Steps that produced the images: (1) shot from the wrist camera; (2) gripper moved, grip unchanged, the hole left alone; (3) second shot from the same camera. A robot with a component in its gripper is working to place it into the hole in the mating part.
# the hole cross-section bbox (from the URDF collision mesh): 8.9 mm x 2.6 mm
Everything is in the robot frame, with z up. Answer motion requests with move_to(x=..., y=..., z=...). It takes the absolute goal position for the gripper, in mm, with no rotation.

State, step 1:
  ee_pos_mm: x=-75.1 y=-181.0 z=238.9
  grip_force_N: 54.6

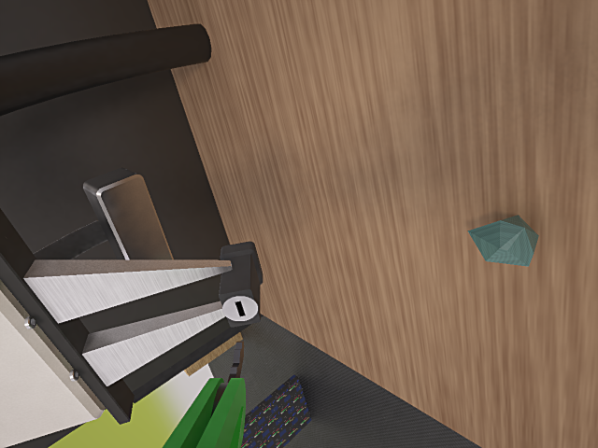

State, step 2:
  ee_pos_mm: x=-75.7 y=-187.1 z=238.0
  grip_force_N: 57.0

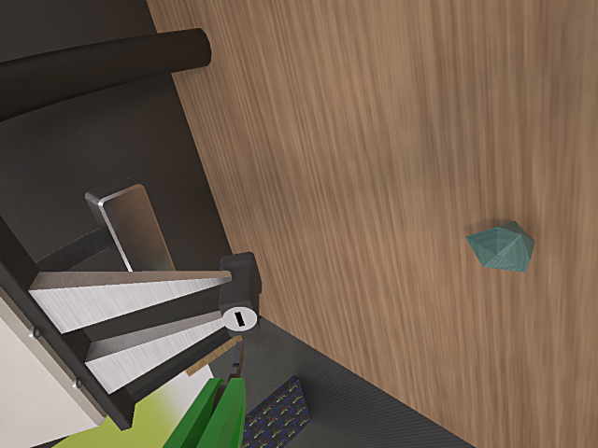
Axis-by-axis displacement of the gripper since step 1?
x=-0.6 y=-6.1 z=-0.9
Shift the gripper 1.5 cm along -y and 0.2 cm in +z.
move_to(x=-75.7, y=-202.1, z=240.0)
